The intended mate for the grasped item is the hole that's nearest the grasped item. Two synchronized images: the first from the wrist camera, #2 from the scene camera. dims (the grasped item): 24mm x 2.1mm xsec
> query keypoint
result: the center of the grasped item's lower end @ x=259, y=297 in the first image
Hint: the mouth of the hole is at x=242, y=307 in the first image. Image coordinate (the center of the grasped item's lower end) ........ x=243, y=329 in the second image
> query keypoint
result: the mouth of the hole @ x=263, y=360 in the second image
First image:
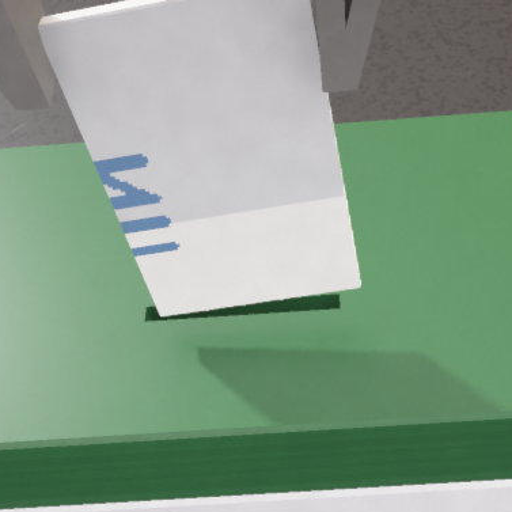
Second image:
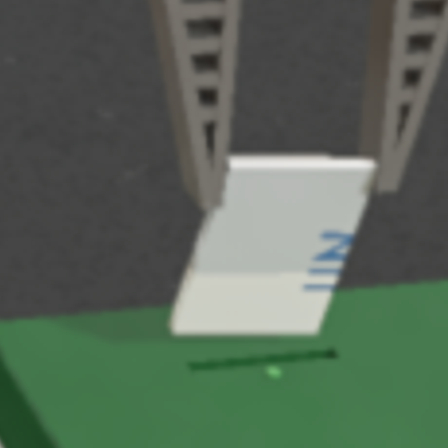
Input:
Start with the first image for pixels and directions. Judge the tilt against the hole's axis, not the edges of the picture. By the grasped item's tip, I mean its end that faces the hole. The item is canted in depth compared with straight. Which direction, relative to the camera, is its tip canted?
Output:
Toward the camera
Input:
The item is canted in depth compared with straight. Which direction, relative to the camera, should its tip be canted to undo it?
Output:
Away from the camera
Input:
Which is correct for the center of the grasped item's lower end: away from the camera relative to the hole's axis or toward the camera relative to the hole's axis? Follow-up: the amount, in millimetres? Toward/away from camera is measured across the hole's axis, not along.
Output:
Toward, 3.1 mm
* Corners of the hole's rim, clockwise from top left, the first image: x=146, y=306, x=339, y=293, x=340, y=308, x=144, y=321
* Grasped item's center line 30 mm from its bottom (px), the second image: x=298, y=172
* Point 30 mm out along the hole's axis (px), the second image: x=289, y=187
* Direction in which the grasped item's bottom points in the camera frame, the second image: [-0.21, 0.71, 0.67]
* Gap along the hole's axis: 4.3 mm
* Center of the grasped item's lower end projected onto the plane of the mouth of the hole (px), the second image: x=239, y=353
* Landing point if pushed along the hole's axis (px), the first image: x=265, y=322
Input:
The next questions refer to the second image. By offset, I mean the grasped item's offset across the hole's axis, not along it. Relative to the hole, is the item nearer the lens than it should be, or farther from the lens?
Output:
Farther
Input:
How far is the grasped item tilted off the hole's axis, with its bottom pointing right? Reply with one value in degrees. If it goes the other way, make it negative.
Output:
-9.2
